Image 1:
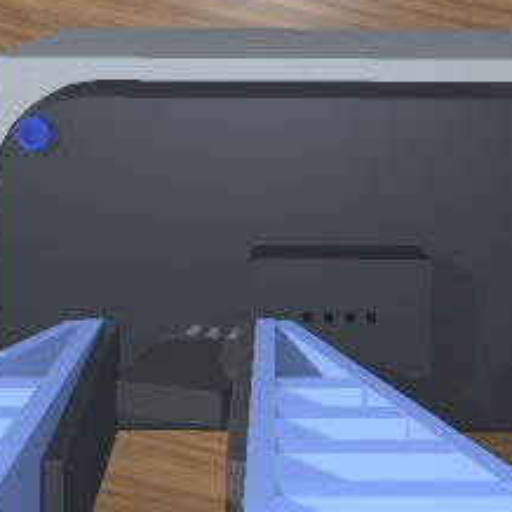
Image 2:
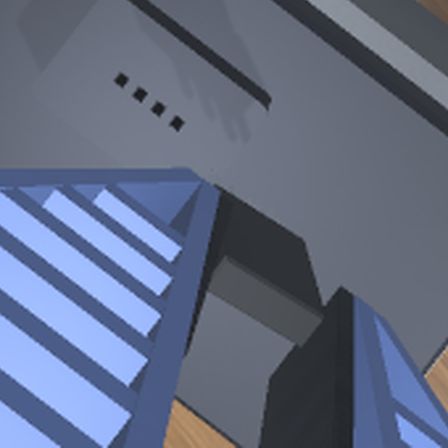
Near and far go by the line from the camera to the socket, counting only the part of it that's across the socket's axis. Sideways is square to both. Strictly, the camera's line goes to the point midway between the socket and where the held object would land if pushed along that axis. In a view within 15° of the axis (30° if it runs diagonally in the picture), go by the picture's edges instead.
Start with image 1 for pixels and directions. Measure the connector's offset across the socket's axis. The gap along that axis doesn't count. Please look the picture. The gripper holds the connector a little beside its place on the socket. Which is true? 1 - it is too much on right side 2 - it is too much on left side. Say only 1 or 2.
2
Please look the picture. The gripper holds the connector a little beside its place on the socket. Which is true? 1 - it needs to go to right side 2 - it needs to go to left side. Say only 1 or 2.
1
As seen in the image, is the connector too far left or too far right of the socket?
Too far left
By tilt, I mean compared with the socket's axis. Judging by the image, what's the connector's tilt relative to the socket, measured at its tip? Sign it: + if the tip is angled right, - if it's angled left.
14°
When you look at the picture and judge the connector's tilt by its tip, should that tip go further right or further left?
The tip should go further left.
